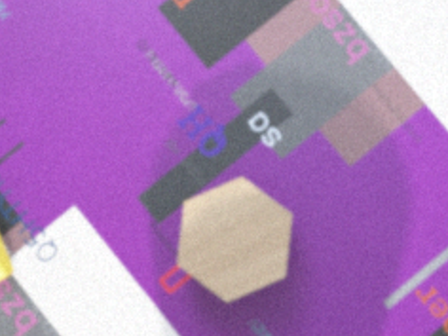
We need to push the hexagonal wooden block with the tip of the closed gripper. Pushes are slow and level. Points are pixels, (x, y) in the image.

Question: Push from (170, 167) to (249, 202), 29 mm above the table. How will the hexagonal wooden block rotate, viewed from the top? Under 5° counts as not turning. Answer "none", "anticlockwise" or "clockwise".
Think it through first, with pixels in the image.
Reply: In the image, it goes mostly right.
The center of mass is at (236, 238).
The push's line passes above the center of mass.
Pushing right, above the center of mass, turns it clockwise.
Answer: clockwise
